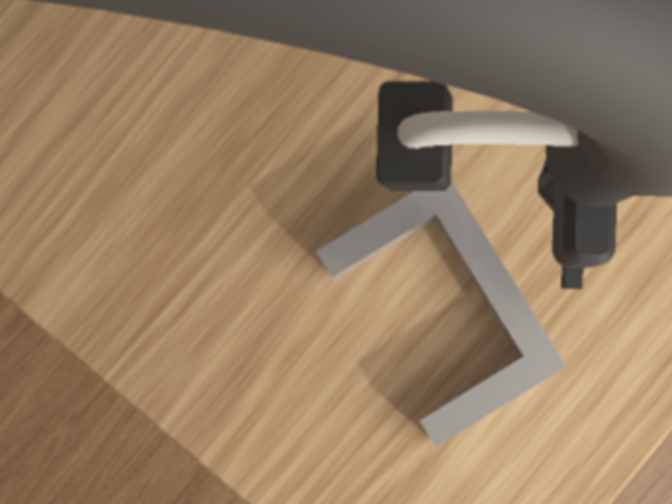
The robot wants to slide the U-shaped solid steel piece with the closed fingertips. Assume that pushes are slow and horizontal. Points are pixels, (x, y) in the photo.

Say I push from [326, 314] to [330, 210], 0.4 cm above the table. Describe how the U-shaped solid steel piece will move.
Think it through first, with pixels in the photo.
In the photo, it goes mostly up.
The center of mass is at [458, 298].
The push's line passes left of the center of mass.
Pushing up, left of the center of mass, turns it clockwise.
Answer: It slides, and turns clockwise by about 25° (seen from above).
